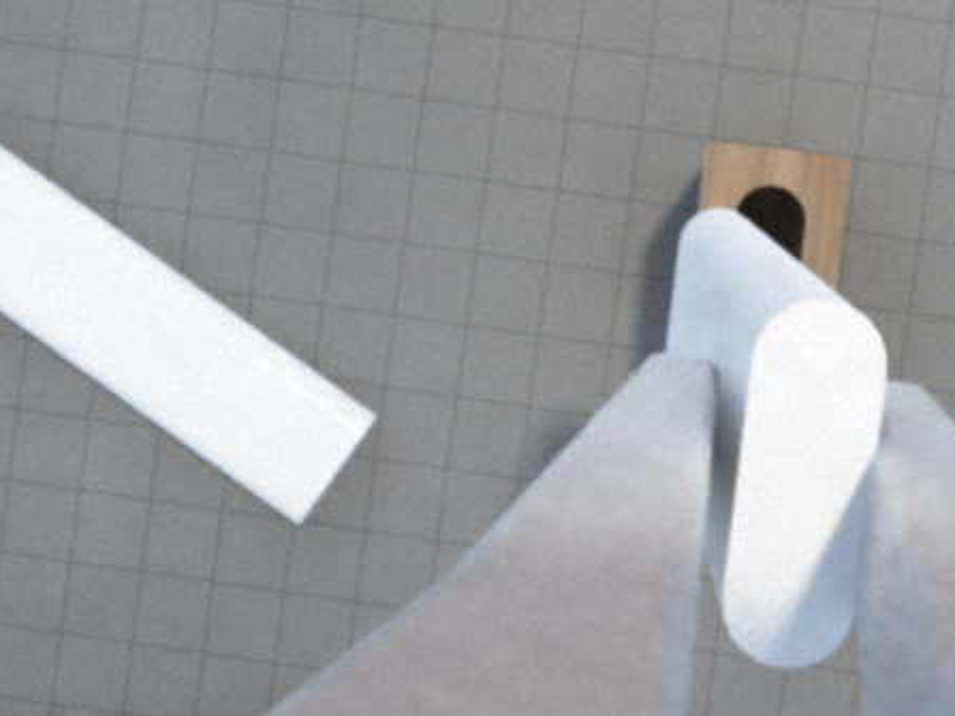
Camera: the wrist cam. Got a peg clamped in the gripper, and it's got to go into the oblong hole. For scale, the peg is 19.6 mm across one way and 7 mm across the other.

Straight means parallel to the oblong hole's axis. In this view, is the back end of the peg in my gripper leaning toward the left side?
No
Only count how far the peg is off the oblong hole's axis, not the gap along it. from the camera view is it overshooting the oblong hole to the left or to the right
to the left
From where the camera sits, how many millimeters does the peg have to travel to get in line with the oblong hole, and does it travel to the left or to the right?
5.9 mm, to the right
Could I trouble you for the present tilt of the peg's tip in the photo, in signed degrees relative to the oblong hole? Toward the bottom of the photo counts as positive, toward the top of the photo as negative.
-3°
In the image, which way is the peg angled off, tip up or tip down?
Tip up
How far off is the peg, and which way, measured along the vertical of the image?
1.4 mm toward the bottom
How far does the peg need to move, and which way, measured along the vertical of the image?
1.4 mm toward the top
